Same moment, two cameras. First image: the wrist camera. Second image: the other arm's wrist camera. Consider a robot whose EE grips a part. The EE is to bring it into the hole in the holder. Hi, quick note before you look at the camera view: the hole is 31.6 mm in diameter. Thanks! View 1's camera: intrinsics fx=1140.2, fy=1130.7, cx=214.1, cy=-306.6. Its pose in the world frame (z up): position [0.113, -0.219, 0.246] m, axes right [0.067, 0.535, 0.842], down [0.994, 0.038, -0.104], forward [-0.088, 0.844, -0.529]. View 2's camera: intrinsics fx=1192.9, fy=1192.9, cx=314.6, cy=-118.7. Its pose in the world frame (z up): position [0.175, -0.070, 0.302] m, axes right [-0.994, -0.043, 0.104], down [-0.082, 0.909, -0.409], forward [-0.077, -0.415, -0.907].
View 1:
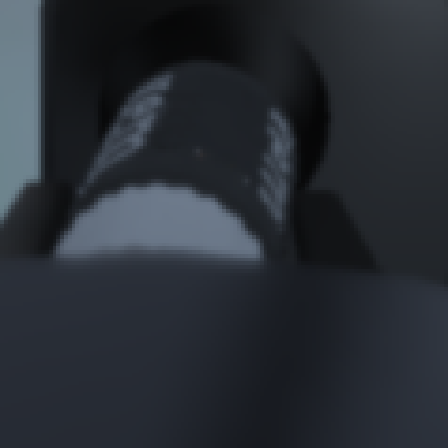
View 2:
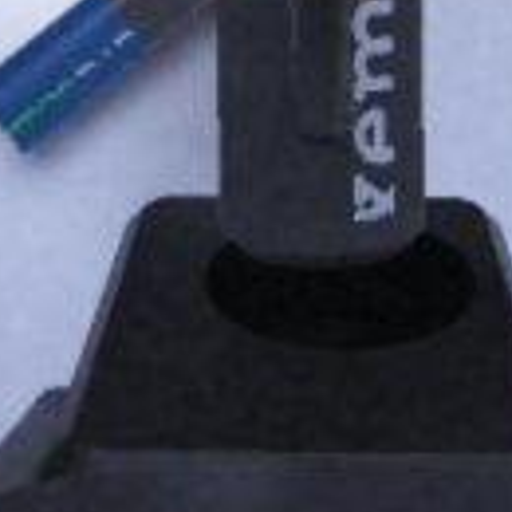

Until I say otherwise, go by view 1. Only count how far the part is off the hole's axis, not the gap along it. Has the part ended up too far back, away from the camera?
Yes
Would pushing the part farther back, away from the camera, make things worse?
Yes
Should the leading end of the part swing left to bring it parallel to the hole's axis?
yes
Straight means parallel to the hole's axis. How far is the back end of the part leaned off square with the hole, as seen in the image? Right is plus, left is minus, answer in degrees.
-9°
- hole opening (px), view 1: (214, 119)
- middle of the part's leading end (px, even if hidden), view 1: (206, 146)
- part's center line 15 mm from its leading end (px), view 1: (190, 198)
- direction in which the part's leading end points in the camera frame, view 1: [0.12, -0.02, 0.99]
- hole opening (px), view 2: (340, 274)
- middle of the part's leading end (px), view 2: (322, 238)
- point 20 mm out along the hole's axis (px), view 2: (342, 110)
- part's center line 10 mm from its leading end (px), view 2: (321, 152)
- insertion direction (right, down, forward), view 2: [-0.01, 0.99, 0.17]
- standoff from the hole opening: 3.9 mm
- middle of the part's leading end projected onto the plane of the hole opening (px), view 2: (322, 269)
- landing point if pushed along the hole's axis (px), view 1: (205, 134)
